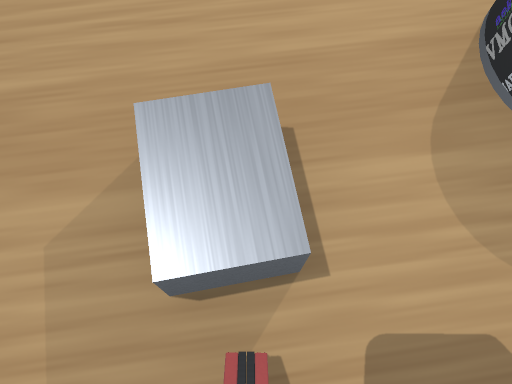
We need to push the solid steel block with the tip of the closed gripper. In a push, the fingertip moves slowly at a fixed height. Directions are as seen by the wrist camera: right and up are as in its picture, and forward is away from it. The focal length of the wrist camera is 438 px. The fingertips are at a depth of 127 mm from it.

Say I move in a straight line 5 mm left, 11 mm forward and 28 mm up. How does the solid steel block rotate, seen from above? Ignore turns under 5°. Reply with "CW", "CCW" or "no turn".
no turn

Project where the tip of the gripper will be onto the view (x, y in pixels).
[230, 261]

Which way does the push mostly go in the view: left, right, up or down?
up

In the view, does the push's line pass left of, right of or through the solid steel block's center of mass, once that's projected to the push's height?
Through it

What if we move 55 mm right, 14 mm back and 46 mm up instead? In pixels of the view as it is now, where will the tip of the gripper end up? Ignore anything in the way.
[458, 207]

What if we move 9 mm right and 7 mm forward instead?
[276, 357]
